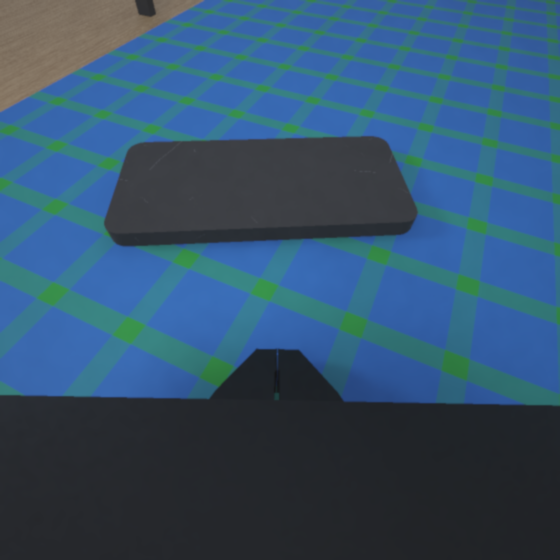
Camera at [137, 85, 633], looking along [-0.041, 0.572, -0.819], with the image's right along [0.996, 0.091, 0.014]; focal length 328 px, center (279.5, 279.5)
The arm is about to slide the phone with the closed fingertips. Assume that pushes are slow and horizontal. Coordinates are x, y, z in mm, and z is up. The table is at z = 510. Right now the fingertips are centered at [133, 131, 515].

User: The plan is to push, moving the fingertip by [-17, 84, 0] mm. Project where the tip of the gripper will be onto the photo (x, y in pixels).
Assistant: [260, 202]

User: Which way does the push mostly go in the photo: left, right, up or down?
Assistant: up

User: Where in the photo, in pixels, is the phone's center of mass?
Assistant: [262, 184]

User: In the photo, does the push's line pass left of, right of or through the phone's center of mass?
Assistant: Through it

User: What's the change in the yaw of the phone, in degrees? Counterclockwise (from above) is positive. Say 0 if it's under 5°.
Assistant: 0

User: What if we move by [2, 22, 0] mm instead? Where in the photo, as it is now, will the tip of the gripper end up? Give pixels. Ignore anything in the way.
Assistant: [287, 307]

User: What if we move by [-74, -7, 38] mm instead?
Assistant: [8, 307]
